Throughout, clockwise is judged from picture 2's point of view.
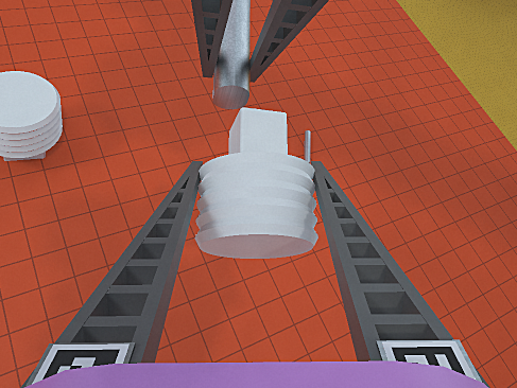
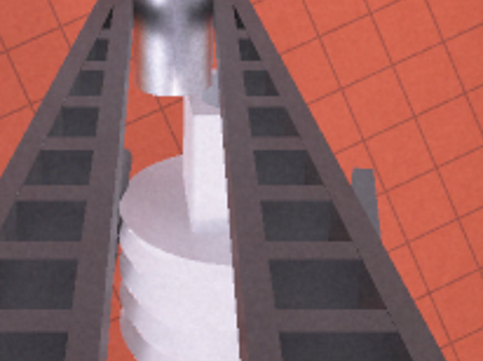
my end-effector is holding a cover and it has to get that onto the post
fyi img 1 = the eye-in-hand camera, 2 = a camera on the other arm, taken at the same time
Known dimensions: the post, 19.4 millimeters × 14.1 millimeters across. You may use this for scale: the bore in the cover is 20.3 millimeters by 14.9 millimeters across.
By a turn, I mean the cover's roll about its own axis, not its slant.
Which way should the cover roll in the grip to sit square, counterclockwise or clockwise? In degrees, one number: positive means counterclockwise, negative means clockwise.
-15
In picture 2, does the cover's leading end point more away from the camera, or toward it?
Toward
